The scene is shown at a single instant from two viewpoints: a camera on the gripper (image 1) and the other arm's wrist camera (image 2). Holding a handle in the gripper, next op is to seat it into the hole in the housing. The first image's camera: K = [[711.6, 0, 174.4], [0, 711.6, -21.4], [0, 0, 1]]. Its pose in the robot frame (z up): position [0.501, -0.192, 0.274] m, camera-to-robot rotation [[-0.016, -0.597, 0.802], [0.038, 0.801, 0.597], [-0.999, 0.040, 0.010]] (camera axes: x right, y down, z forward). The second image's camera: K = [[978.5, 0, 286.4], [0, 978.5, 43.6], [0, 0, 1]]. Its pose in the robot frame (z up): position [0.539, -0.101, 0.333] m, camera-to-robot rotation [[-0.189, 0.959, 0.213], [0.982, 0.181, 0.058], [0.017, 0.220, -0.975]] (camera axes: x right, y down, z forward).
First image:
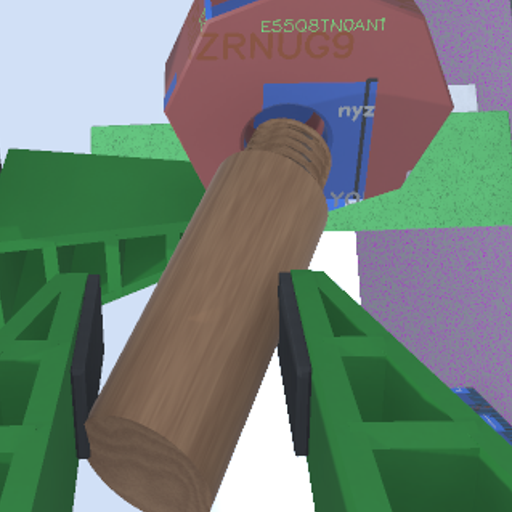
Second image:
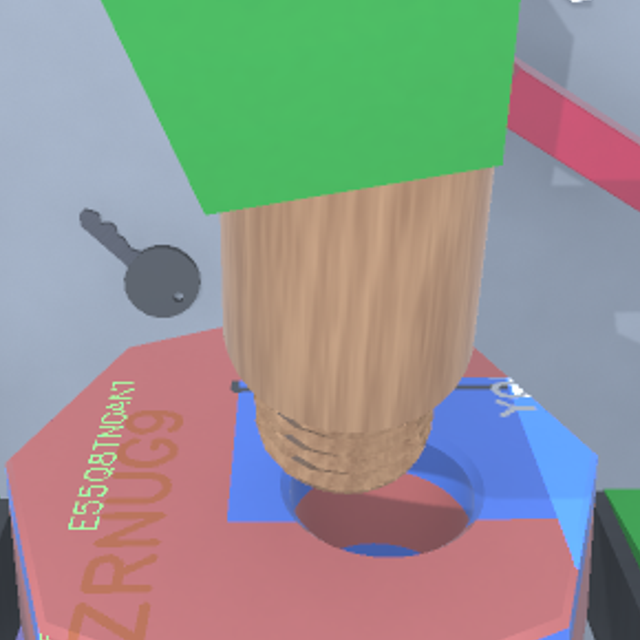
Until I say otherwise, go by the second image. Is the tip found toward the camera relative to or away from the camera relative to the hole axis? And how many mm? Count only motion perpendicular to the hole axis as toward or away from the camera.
toward, 0.4 mm

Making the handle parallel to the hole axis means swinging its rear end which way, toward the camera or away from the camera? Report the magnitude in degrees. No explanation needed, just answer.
away, 24°

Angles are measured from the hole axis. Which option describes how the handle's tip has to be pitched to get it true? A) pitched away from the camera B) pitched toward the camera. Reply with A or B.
B

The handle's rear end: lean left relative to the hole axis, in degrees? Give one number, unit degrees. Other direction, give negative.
-2

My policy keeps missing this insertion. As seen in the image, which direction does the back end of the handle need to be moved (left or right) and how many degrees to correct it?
Left, 2 degrees
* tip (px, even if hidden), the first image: (291, 151)
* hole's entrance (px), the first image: (286, 141)
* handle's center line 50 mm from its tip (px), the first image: (184, 381)
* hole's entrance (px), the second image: (381, 482)
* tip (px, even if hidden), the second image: (343, 412)
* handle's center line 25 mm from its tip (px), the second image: (352, 221)
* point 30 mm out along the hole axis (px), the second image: (383, 172)
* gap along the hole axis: 7.3 mm
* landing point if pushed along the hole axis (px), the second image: (343, 484)
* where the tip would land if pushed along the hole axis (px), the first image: (286, 127)
